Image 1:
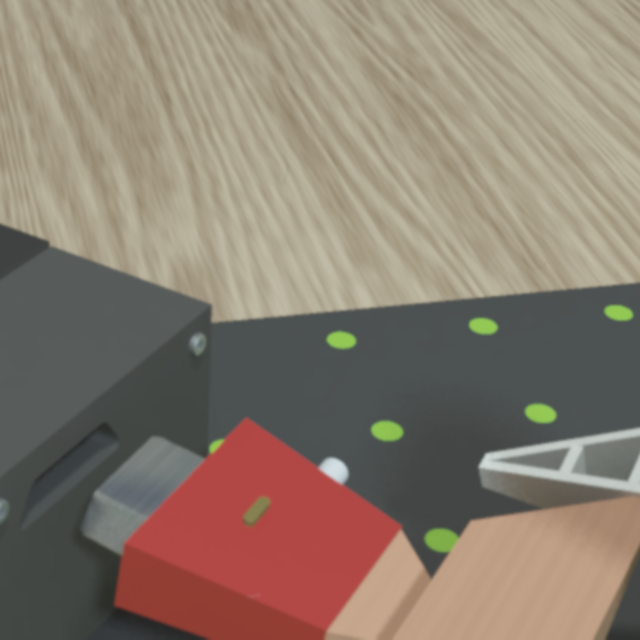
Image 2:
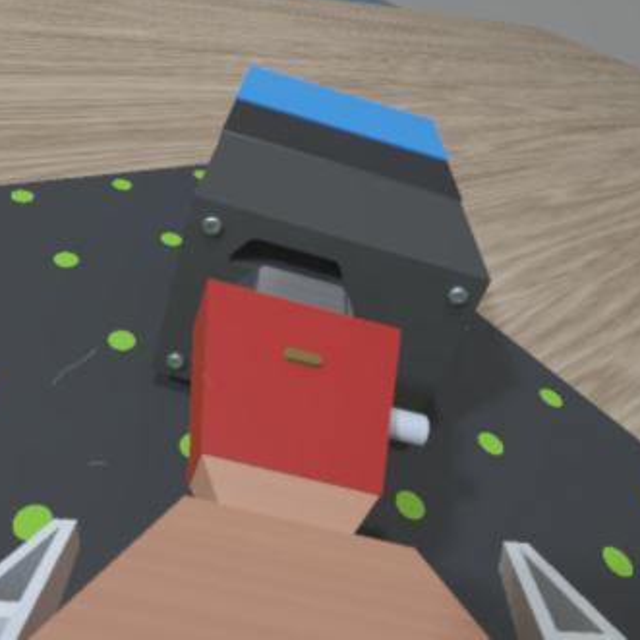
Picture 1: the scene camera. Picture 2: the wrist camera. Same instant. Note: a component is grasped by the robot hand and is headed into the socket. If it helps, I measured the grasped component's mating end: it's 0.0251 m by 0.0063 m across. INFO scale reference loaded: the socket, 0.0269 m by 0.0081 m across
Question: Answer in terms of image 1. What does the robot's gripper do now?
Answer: Swing the component's rear end 4° toward the top of the picture and 7° nearer to the camera, pivoting on its tip. Shift the component 2.4 mm toward the bottom of the picture. Then slide it straight in.
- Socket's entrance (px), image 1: x=70, y=469
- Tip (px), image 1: x=123, y=476
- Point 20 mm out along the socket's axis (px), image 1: x=172, y=514
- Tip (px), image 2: x=299, y=286
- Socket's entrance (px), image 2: x=290, y=264
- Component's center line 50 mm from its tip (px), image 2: x=279, y=538
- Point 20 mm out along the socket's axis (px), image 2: x=283, y=322
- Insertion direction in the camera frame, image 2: [0.07, -0.43, 0.90]
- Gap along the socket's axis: 9.1 mm
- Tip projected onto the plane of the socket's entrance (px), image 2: x=301, y=261
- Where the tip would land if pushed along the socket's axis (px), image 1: x=78, y=456

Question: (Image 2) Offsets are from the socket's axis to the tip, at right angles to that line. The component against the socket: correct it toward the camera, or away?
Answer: away

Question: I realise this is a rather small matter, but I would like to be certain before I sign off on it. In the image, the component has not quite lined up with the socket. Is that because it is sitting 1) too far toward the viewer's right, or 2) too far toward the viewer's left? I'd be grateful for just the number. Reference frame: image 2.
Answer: 1

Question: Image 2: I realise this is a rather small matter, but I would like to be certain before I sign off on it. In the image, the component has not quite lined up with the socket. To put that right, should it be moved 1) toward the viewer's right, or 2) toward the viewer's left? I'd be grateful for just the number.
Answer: 2
